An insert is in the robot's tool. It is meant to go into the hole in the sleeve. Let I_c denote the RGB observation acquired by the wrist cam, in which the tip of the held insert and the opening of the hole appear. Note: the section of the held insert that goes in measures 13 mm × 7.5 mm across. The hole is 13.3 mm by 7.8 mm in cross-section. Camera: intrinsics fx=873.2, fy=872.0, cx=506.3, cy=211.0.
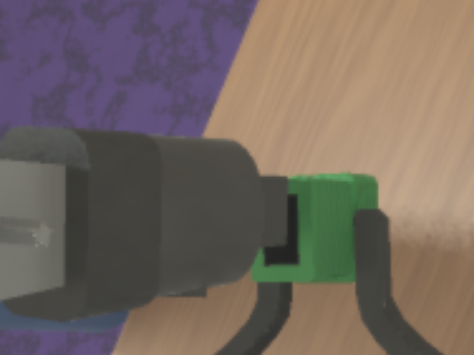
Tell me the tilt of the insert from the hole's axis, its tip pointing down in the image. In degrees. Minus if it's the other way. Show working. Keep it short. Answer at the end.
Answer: Tip at (271, 209)
50 mm back along its center line: (47, 223)
If it were straight, that would be at (52, 209)
The difference has a component of 13.9 px down in the image
At about 7.3 px/mm, that's 13.9 / 7.3 = 1.9 mm
Its rear end leans asin(1.9 / 50) = 2° that way, so its tip points up in the image
Answer: -2
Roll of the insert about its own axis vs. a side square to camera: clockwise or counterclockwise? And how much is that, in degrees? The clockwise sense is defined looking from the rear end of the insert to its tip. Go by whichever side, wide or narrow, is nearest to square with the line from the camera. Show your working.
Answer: Across its tip, its midline runs from (270, 241) to (272, 176)
Square to the camera, that would run from (274, 241) to (269, 176)
So it's rolled about 7° clockwise
Answer: clockwise, 7°
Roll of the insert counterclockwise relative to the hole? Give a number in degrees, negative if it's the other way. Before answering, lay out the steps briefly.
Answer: Across its tip, its midline runs from (270, 241) to (272, 176)
Matched to the hole, that would run from (273, 241) to (270, 176)
So it's rolled about 6° clockwise
Answer: -6
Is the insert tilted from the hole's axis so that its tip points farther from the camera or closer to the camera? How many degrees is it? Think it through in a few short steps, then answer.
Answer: If it were straight, the insert would be seen about 35° from end-on
It's seen about 36° from end-on
Its rear end leans 36 - 35 = 1° farther from the camera, so its tip points closer to the camera
Answer: closer, 1°
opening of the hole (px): (280, 230)
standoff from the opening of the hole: 2.5 mm
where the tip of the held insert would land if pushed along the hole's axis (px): (279, 209)
